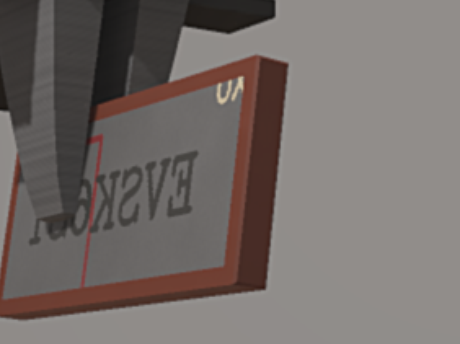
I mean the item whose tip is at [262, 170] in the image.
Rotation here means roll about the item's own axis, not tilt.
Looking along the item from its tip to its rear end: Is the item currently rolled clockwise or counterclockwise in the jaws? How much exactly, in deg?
5° clockwise
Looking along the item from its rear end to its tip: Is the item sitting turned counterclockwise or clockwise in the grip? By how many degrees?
5° counterclockwise
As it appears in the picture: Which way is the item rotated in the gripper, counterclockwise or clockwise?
Clockwise
